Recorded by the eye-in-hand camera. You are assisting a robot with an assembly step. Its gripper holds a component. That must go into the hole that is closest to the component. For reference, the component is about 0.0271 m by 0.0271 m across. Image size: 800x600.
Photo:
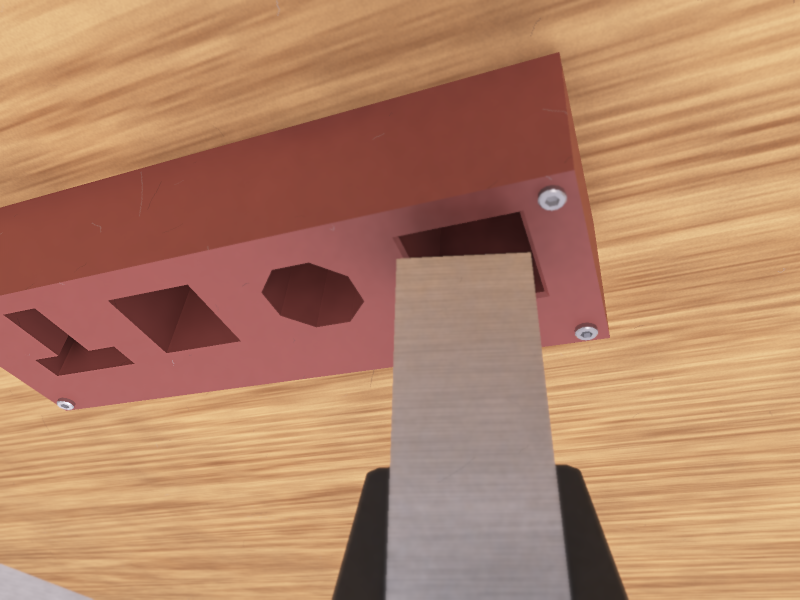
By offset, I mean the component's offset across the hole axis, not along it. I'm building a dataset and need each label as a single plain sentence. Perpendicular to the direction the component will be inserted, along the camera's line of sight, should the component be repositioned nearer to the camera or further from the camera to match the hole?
It should be repositioned further from the camera.
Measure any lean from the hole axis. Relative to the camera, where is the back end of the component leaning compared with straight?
Away from the camera
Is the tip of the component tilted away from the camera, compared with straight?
No
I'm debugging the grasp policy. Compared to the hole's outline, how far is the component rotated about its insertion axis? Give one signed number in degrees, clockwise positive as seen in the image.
15°
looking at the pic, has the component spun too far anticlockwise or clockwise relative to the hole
clockwise
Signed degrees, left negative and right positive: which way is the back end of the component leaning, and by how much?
+3°
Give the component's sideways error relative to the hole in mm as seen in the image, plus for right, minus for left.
-2 mm
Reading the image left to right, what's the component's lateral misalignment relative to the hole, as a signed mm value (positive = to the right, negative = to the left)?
-2 mm
